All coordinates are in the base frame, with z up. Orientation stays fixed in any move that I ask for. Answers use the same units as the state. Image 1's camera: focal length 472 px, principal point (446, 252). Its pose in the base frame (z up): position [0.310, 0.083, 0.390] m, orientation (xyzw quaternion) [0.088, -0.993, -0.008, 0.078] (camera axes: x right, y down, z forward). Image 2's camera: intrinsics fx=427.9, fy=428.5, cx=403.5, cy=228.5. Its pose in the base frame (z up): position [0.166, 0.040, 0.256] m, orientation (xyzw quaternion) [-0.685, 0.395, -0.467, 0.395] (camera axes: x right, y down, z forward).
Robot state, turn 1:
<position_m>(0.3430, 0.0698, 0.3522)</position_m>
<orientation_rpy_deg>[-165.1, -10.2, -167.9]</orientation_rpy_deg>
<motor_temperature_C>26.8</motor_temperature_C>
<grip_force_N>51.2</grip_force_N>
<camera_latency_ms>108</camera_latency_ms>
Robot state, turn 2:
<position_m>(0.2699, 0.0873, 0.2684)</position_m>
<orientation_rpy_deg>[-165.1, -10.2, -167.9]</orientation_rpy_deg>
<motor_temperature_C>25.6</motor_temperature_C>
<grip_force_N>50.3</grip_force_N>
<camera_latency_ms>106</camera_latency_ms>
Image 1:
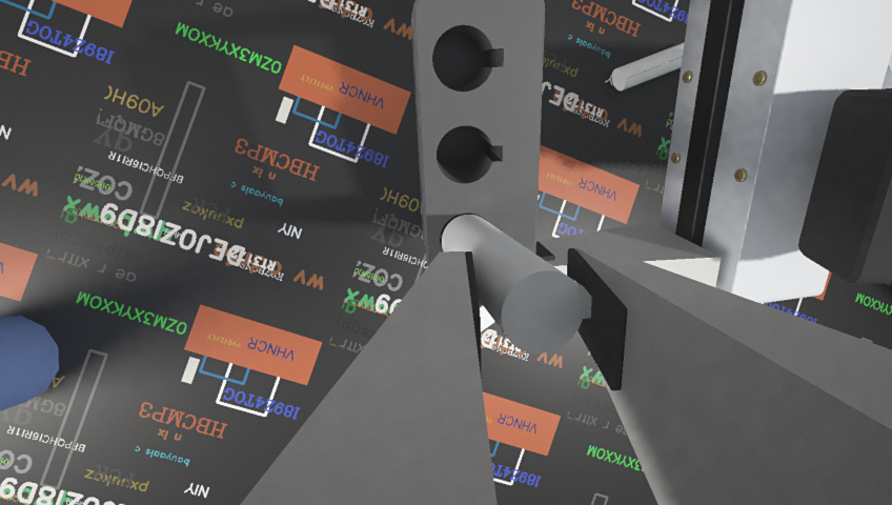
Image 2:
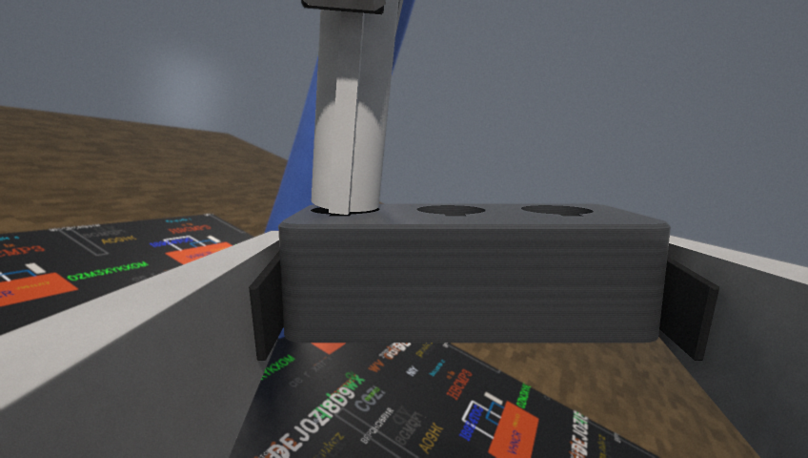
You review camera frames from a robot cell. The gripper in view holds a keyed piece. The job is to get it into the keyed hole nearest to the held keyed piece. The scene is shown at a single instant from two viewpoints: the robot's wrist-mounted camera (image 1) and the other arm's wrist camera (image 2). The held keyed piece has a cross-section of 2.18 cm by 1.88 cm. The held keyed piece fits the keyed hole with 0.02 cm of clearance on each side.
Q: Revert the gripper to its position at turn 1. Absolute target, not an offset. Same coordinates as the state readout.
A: (0.3430, 0.0698, 0.3522)
